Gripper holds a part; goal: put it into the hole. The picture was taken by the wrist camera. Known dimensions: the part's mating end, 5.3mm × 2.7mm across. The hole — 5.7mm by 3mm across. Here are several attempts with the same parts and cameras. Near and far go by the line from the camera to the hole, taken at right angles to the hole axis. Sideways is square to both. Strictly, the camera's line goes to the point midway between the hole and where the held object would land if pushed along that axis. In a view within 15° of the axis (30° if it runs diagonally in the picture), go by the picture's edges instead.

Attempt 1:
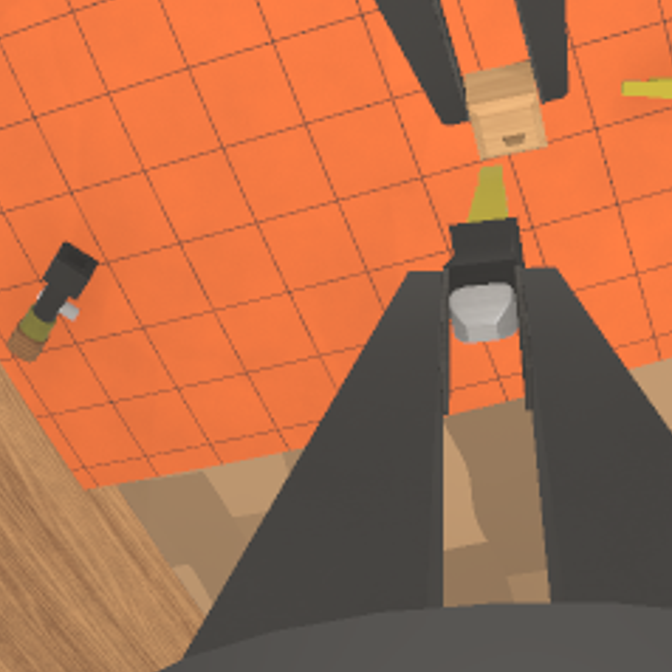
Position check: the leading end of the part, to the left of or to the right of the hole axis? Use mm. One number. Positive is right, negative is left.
-6.0

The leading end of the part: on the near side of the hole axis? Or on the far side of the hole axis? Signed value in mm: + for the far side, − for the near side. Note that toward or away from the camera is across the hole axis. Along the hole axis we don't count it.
-0.7

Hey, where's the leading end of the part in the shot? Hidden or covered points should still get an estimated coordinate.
(492, 171)

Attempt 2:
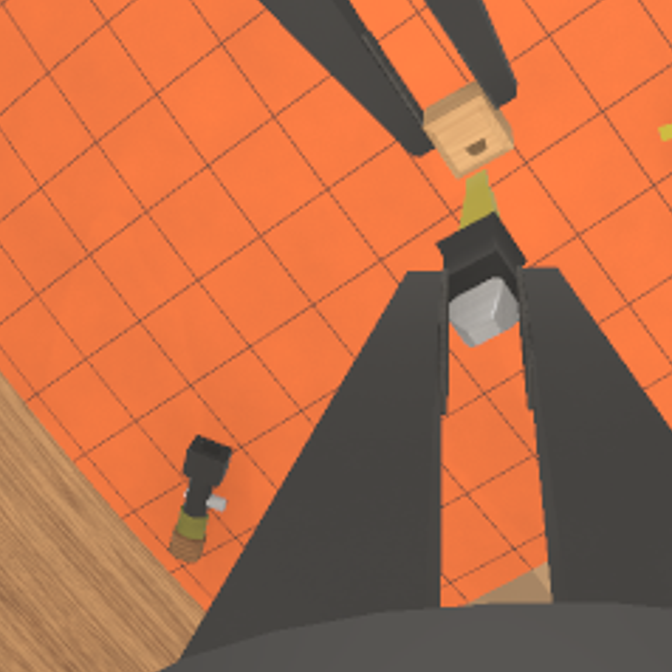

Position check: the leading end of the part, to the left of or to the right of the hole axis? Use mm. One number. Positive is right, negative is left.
0.1

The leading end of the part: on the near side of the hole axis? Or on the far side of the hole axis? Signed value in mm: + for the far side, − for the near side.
0.0

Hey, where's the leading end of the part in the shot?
(478, 178)

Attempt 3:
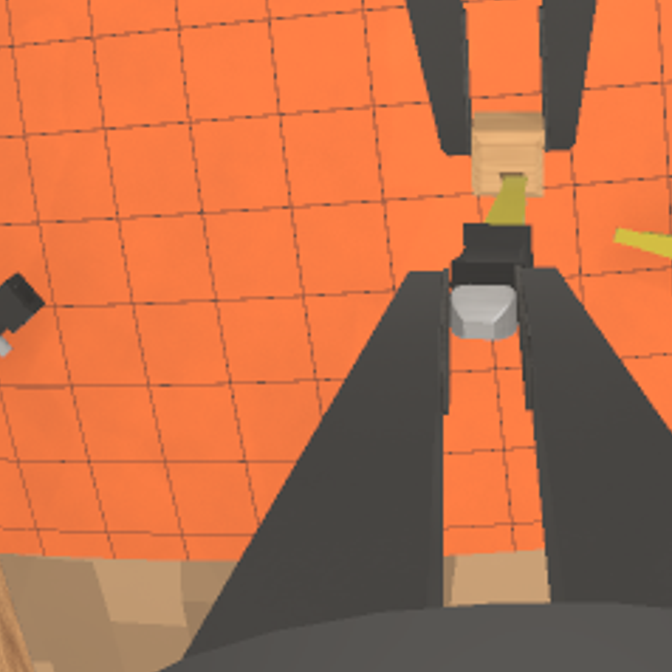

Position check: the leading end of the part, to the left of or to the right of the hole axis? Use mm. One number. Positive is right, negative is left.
1.1

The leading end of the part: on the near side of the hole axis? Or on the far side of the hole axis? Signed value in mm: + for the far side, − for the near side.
-0.5

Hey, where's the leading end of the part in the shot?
(516, 181)

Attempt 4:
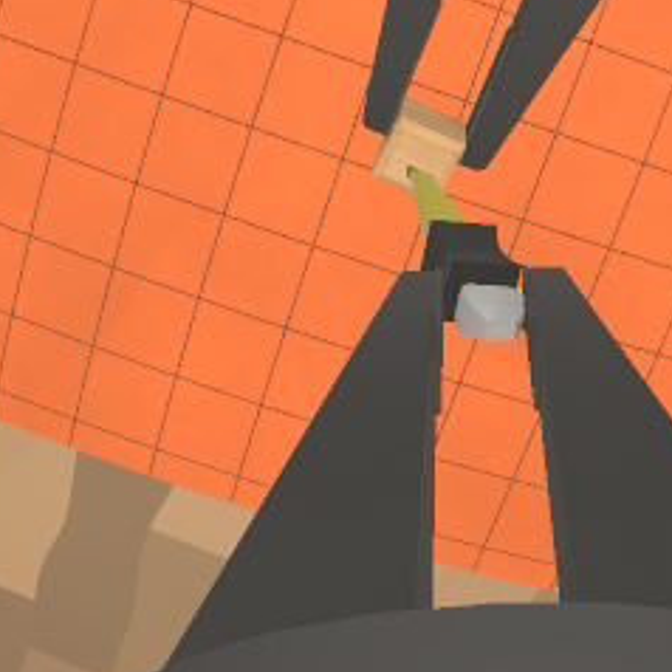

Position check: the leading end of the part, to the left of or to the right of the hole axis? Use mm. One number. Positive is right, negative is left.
0.5

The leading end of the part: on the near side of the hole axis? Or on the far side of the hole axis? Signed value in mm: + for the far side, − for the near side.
-1.4

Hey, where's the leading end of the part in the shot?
(418, 176)

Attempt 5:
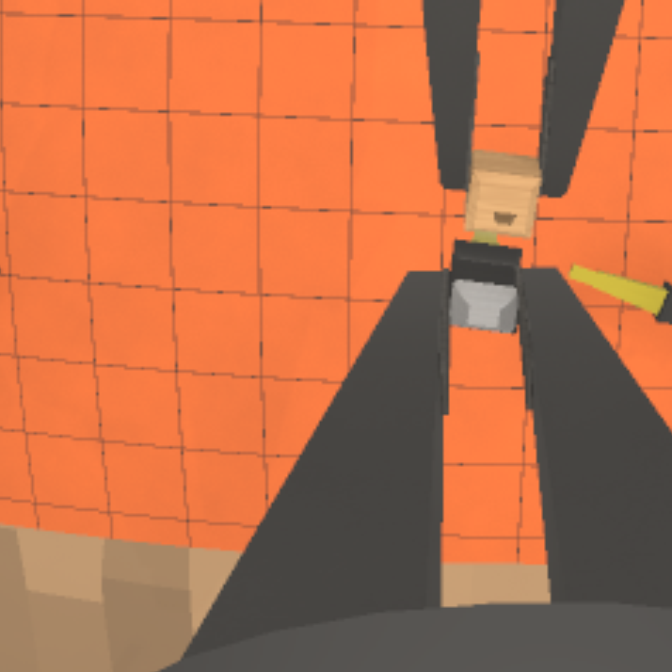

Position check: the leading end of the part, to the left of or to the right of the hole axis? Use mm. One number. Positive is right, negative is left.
-4.8

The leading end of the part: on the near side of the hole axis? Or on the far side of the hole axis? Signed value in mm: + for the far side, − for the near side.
-1.0

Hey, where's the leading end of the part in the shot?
(484, 237)

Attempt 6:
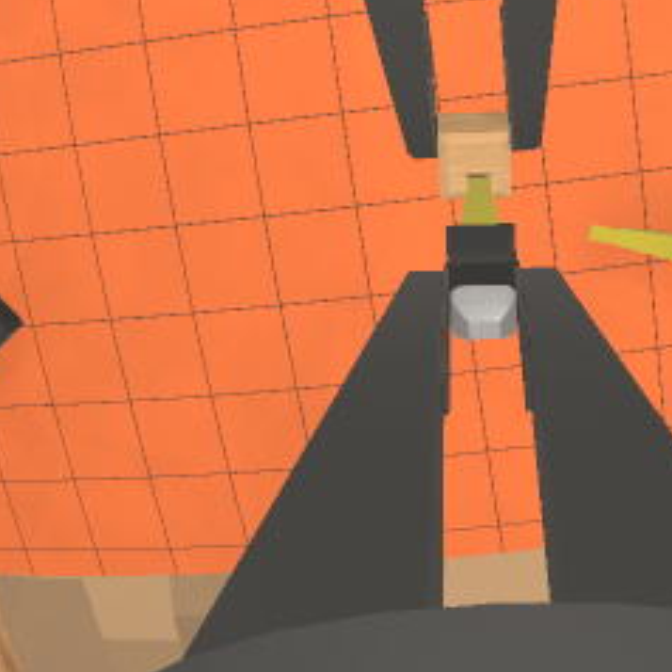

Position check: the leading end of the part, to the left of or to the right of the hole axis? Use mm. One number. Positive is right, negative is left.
0.0

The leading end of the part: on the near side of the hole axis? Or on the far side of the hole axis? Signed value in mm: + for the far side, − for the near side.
0.0

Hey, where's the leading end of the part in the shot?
(478, 182)

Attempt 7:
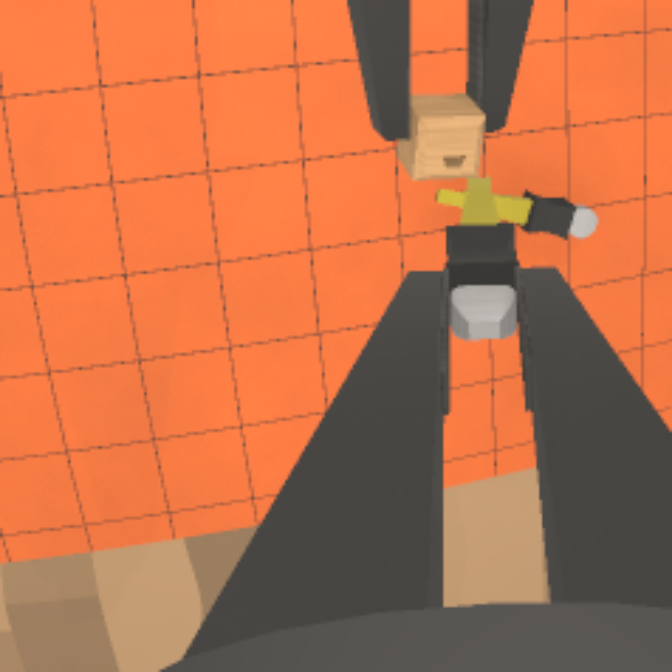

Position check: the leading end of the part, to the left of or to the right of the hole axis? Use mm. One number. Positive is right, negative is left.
1.7

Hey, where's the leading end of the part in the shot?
(478, 182)

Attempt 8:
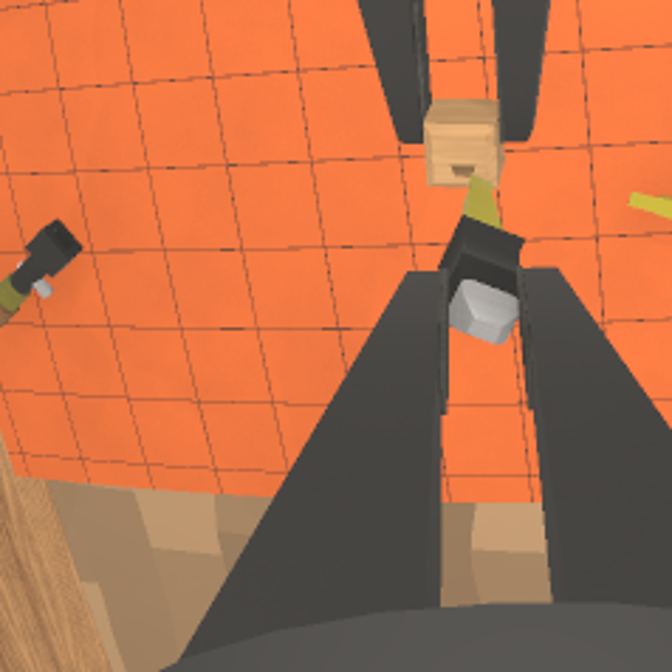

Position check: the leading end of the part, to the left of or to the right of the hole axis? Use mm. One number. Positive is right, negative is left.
4.1

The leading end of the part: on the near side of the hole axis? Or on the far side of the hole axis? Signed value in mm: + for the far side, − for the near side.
1.3

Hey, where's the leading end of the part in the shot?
(478, 182)
